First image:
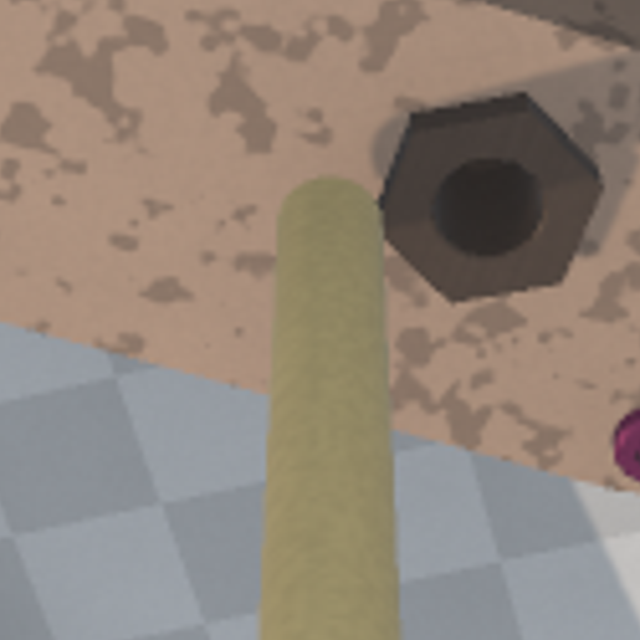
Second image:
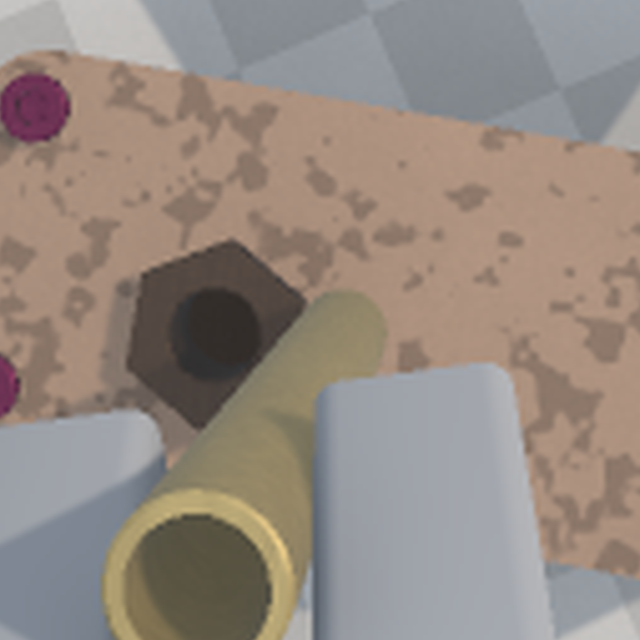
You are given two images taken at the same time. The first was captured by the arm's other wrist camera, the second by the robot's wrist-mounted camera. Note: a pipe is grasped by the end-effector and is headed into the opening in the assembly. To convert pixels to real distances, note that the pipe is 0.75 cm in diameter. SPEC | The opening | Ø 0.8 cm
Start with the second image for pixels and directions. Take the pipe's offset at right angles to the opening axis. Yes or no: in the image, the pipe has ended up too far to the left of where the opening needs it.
No
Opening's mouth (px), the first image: (489, 209)
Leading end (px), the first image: (329, 223)
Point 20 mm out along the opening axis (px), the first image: (510, 361)
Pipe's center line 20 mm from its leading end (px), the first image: (329, 381)
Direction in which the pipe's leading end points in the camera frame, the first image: [0.00, -0.41, 0.91]
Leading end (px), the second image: (343, 332)
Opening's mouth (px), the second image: (214, 335)
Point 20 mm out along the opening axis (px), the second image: (184, 360)
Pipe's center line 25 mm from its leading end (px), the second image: (324, 365)
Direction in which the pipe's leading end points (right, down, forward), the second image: [0.10, 0.10, 0.99]
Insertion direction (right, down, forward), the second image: [0.10, 0.10, 0.99]
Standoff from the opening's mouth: 3.7 mm
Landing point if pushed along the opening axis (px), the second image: (345, 328)
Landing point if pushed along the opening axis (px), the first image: (329, 197)
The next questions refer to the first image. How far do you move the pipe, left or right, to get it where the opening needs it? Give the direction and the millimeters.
11.5 mm right
